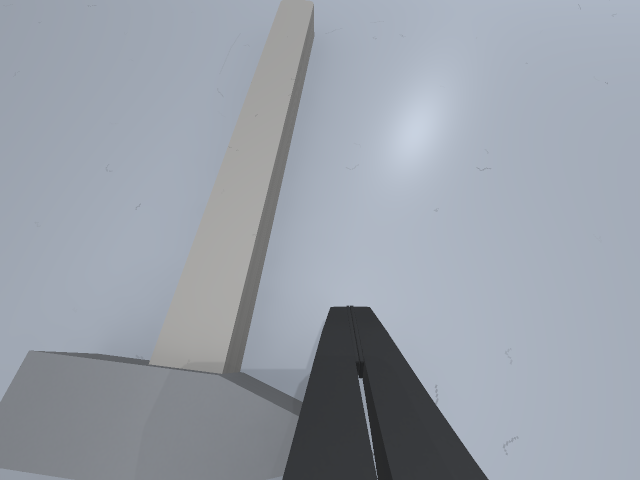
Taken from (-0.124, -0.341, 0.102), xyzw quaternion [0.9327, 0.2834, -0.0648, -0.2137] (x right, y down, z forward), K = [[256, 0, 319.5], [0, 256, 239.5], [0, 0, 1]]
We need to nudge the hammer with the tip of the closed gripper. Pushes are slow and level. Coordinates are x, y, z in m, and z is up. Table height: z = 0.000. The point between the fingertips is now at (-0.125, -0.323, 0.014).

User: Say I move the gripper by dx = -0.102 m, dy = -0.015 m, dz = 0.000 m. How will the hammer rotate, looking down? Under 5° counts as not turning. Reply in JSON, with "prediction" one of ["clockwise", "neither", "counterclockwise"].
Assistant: {"prediction": "counterclockwise"}
